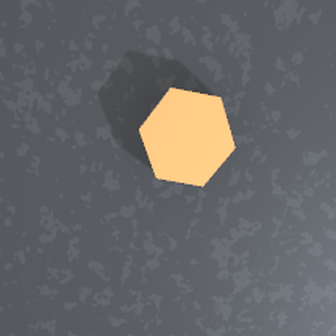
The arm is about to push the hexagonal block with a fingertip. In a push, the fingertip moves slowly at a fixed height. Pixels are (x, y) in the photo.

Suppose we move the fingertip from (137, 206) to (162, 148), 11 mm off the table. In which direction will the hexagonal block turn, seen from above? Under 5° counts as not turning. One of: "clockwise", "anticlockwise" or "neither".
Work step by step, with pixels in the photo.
In the photo, it goes mostly up.
The center of mass is at (186, 137).
The push's line passes left of the center of mass.
Pushing up, left of the center of mass, turns it clockwise.
Answer: clockwise
